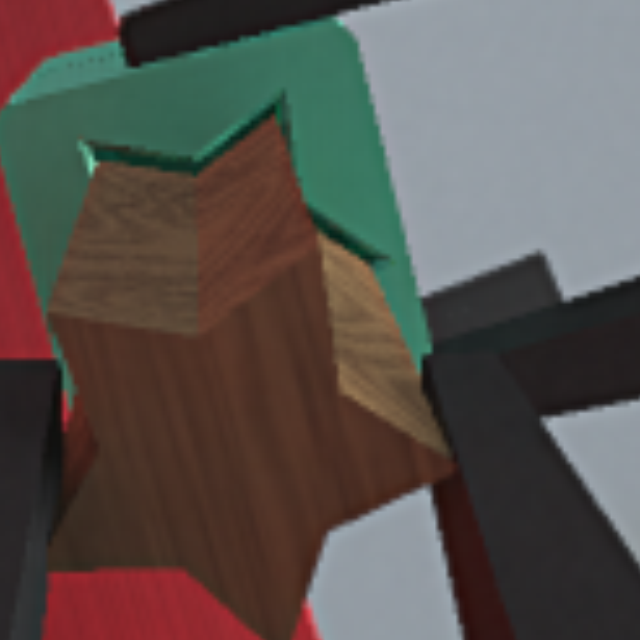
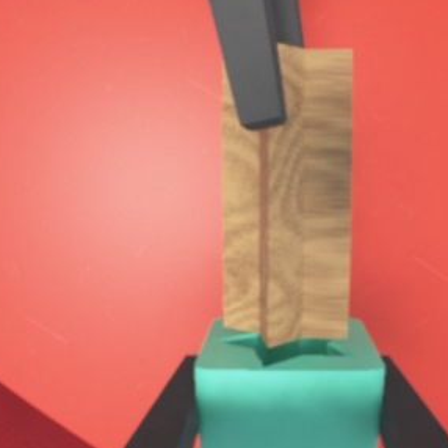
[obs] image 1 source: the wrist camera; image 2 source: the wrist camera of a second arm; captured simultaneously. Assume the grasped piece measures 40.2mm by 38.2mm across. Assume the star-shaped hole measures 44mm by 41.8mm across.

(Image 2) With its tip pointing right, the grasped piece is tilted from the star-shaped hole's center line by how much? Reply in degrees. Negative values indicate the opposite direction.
0
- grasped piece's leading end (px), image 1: (217, 257)
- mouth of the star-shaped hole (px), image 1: (217, 252)
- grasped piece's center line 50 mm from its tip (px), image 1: (223, 354)
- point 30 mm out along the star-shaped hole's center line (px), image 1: (220, 302)
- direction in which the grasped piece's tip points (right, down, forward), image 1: [-0.01, -0.11, 0.99]
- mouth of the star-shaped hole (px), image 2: (288, 340)
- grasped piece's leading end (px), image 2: (289, 326)
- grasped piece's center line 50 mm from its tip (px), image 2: (290, 168)
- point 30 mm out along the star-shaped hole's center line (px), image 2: (289, 248)
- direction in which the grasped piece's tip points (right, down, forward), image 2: [0.00, 0.98, 0.20]
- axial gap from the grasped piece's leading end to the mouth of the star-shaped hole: 5 mm
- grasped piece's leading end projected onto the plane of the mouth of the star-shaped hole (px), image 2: (289, 340)
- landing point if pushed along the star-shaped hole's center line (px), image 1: (216, 250)
